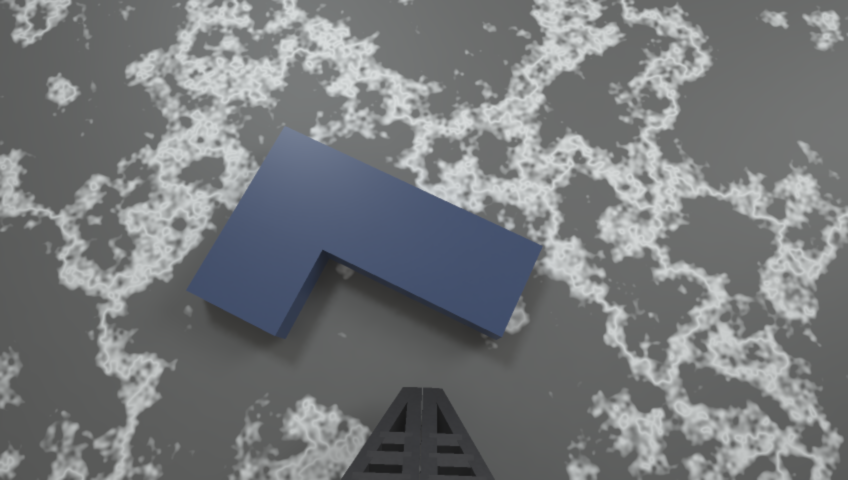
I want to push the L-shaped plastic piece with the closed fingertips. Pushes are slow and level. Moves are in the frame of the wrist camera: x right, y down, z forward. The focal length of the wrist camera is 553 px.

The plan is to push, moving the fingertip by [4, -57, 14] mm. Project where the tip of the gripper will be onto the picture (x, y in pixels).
[436, 177]

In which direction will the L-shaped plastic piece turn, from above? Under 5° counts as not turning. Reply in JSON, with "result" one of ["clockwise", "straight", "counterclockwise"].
{"result": "counterclockwise"}
